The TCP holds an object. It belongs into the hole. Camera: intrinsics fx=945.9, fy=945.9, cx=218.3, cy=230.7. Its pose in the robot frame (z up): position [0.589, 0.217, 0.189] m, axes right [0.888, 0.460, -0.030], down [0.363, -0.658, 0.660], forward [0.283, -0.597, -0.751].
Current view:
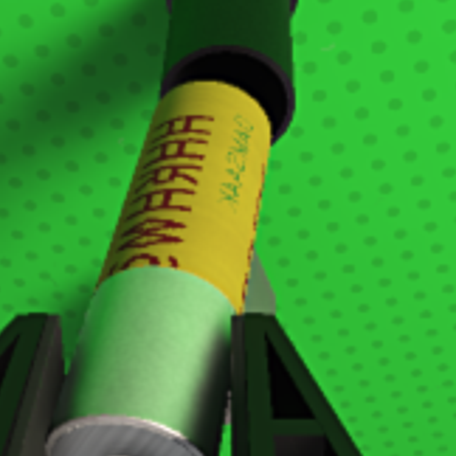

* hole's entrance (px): [227, 104]
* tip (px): [211, 131]
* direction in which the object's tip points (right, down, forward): [0.14, -0.66, 0.74]
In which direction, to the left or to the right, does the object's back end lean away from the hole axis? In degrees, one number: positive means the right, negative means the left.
-6
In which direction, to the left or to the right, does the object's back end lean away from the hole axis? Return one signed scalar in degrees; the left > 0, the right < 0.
6
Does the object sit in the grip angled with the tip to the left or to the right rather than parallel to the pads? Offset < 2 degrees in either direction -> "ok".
right
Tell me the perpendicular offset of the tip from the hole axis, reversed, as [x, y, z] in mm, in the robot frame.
[2.4, 1.0, 0.0]
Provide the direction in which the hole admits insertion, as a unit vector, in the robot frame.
[0.00, 0.00, -1.00]
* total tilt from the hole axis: 6 degrees
